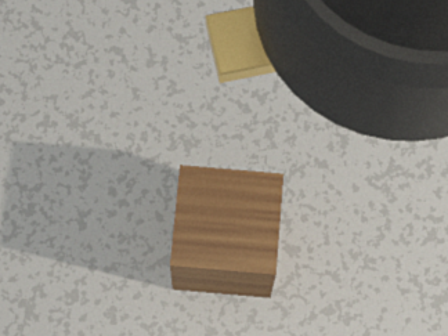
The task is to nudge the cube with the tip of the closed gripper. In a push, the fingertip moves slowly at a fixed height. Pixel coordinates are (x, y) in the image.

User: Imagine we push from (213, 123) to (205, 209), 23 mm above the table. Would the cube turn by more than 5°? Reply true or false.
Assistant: true
